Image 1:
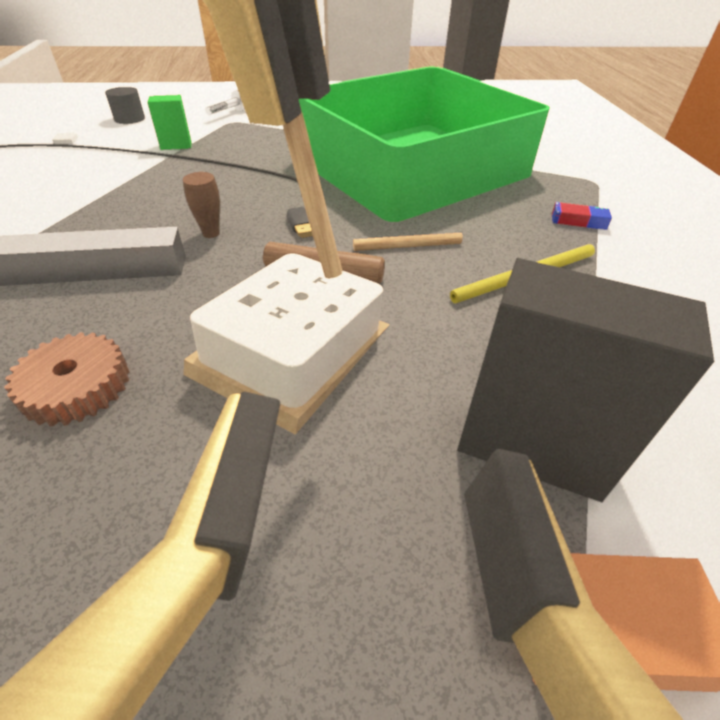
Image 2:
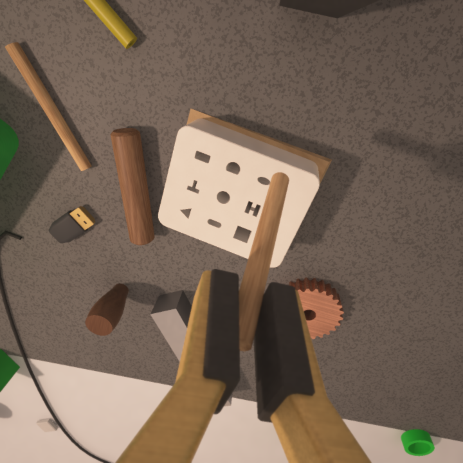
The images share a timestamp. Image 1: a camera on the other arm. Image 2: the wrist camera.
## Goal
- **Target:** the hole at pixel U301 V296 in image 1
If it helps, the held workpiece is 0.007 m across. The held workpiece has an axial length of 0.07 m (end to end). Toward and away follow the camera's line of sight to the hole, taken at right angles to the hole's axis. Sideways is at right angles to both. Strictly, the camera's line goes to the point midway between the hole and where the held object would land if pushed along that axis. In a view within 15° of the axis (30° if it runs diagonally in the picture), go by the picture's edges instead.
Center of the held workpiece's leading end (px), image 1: (333, 274)
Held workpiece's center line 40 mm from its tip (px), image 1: (303, 160)
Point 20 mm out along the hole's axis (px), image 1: (300, 257)
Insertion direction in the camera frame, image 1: [-0.07, 0.76, 0.65]
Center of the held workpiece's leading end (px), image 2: (280, 179)
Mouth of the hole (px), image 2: (223, 197)
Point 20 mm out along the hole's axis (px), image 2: (214, 212)
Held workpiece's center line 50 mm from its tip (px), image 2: (254, 280)
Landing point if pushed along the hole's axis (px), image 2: (285, 157)
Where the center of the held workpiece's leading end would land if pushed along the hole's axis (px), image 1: (331, 344)

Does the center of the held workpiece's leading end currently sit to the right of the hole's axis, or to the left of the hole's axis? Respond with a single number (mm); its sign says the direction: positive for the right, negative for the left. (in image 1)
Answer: 13.2

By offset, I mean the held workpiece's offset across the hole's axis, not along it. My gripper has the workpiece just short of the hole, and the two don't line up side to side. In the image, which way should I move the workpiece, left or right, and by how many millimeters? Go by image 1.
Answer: Left, 13.2 mm

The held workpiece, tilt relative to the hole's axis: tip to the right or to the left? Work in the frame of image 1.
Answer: Right

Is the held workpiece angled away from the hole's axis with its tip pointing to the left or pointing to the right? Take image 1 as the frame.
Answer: Right

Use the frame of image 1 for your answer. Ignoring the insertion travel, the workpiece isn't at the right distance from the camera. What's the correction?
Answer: Move it farther from the camera.

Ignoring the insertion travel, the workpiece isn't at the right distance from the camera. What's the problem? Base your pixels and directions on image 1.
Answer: It's too close to the camera.

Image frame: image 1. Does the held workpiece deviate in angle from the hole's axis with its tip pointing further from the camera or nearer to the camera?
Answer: Nearer

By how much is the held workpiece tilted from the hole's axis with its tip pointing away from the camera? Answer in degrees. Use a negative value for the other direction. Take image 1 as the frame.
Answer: -9

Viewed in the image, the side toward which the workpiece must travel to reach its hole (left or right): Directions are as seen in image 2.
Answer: Left

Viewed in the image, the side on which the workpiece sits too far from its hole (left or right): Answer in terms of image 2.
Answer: Right

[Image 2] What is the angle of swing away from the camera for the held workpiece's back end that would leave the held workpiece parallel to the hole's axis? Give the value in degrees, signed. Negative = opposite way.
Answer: -17

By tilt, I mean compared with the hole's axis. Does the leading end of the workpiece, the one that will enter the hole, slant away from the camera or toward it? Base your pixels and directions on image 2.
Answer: toward
